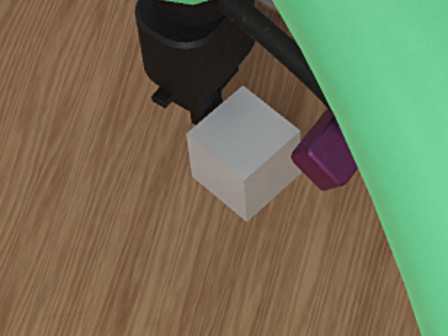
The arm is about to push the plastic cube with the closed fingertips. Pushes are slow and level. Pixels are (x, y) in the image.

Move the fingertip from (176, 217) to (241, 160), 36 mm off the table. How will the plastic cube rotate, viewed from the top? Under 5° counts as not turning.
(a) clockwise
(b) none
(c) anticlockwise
c
